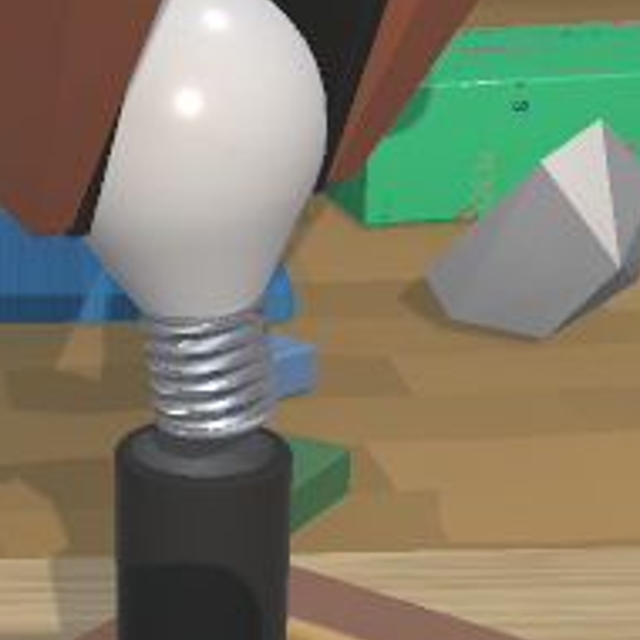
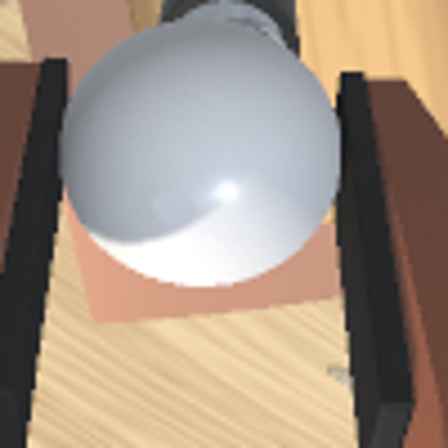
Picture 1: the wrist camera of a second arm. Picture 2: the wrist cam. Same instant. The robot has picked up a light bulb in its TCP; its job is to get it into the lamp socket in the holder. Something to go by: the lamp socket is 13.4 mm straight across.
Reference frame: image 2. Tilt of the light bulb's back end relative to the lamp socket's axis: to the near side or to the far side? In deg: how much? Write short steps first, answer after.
Leading end at [240, 63]
30 mm back along its center line: [194, 165]
If it were straight, that would be at [238, 184]
The difference has a component of 16.6 px to the near side
At about 9.52 px/mm, that's 16.6 / 9.52 = 1.7 mm
Its back end leans asin(1.7 / 30) = 3° that way, so its leading end points to the far side
=> 3 degrees to the near side
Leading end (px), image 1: [216, 414]
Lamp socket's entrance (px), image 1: [203, 448]
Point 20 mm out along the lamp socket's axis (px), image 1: [206, 236]
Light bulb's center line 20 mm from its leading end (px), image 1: [189, 204]
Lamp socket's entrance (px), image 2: [226, 54]
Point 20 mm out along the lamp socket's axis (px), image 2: [223, 125]
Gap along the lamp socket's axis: 2.9 mm
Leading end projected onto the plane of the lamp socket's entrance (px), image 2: [240, 54]
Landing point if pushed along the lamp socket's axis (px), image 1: [215, 444]
